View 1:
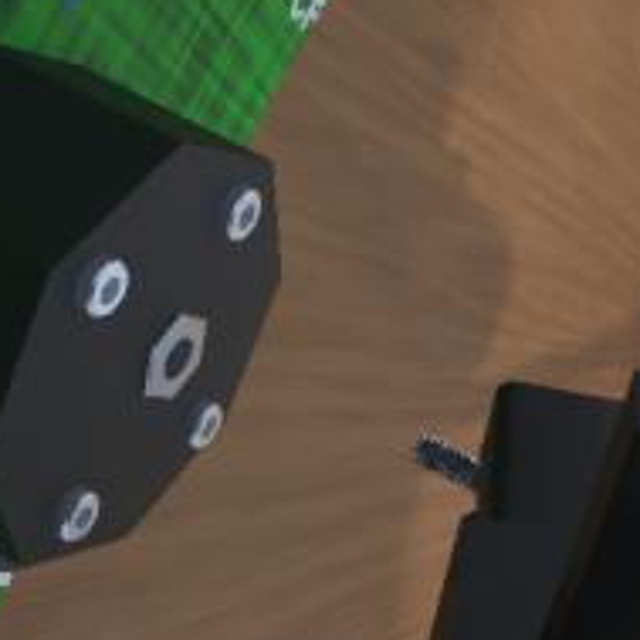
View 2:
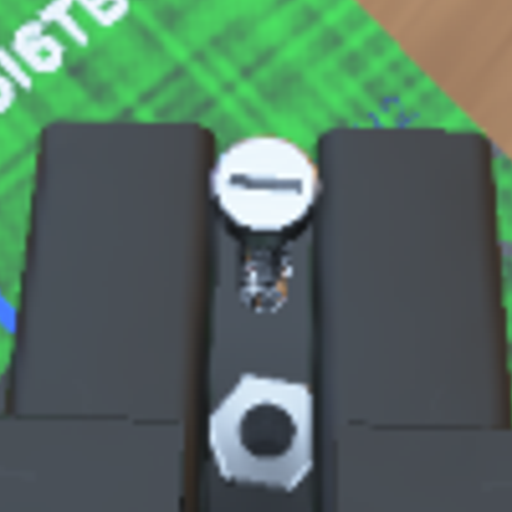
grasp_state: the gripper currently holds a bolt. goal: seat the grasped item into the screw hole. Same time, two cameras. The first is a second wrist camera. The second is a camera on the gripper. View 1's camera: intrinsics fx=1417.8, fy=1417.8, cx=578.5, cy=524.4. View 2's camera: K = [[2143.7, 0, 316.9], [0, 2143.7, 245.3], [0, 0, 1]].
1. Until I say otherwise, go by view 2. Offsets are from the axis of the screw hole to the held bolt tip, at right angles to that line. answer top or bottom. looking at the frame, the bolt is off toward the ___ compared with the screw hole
top
